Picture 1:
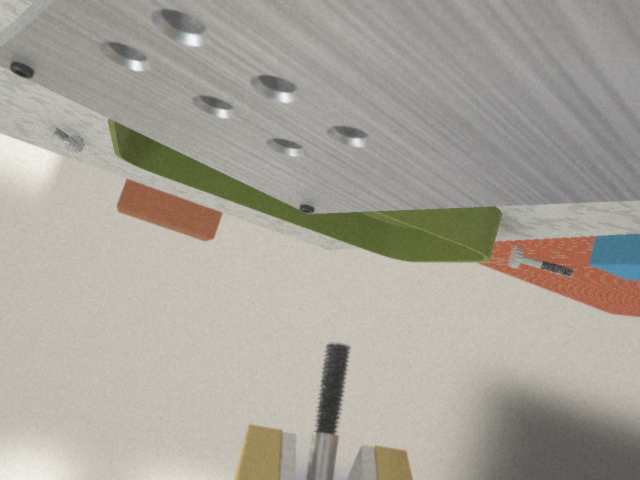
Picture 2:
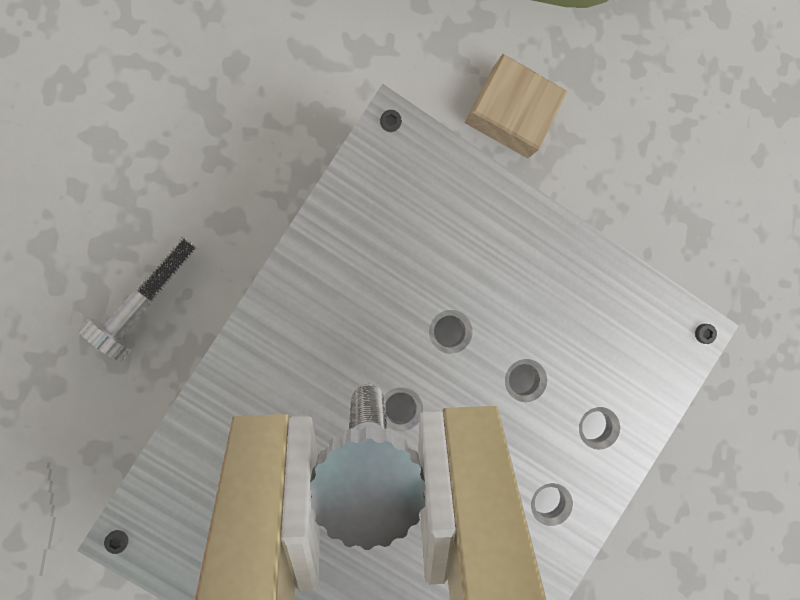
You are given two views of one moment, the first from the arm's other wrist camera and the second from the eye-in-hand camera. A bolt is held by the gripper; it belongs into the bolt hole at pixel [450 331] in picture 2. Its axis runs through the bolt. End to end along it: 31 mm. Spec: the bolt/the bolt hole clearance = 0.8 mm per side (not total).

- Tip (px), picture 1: [338, 344]
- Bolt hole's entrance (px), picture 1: [286, 147]
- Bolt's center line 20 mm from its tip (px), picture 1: [322, 454]
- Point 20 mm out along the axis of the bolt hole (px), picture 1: [263, 236]
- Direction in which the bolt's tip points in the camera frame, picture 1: [0.15, -0.93, 0.34]
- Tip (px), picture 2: [368, 399]
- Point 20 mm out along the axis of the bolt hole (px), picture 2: [470, 338]
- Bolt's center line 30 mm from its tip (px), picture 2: [367, 488]
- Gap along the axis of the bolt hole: 37.9 mm
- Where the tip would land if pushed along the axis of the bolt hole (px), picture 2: [358, 369]
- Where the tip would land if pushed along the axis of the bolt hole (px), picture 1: [379, 162]

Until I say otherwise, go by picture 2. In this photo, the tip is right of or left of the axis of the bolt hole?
Left

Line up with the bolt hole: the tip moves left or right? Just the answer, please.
Right

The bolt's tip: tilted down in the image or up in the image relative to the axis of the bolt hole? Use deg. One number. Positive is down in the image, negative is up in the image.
-8

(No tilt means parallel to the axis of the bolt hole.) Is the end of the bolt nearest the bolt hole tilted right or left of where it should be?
right

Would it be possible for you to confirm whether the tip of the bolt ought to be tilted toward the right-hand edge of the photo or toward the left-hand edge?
It ought to be tilted toward the left-hand edge.

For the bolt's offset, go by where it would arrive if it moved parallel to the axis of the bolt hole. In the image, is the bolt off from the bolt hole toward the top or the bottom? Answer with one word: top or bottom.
bottom

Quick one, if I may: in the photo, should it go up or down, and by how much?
Up, 7.4 mm
